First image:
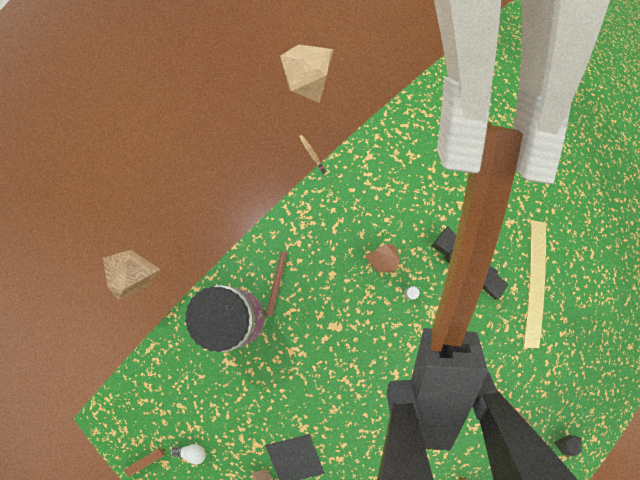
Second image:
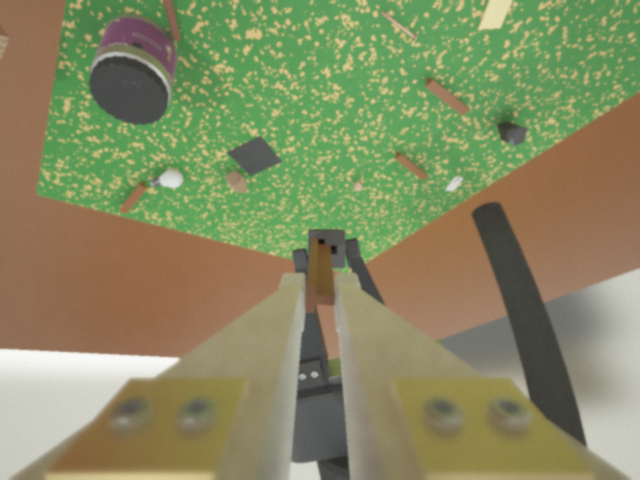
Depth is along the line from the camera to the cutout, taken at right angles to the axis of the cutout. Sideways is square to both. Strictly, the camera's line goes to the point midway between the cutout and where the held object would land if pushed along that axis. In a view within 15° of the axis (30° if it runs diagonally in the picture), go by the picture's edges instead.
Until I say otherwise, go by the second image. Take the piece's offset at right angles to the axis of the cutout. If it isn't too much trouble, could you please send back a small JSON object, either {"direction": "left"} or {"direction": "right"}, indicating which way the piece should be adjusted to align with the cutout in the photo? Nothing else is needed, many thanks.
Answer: {"direction": "right"}

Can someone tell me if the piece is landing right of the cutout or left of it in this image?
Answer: It's landing left of it.

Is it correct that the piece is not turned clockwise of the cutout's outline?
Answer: No

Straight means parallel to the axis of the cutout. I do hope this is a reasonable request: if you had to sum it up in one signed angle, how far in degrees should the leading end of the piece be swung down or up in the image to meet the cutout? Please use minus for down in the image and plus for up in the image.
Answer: -11°

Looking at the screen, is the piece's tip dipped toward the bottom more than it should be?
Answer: No

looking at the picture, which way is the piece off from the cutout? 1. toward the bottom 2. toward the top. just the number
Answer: 2

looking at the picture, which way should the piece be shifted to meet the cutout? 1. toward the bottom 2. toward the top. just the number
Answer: 1
